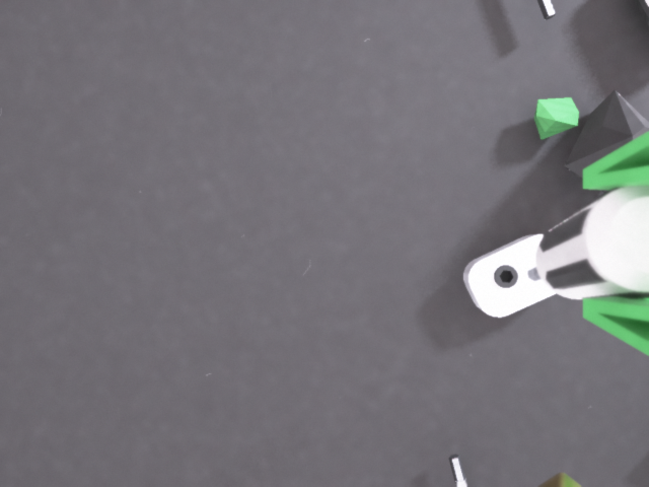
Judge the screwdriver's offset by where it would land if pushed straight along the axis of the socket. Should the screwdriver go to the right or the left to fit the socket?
It should go to the right.
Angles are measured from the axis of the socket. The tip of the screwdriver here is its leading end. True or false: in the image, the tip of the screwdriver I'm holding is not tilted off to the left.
True
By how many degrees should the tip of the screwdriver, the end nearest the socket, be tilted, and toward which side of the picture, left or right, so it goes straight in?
3.2° to the left
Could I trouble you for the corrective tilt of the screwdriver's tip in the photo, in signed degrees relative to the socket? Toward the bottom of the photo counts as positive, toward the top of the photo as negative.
-8.3°
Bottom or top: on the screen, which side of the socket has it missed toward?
top
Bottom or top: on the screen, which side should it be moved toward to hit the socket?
bottom
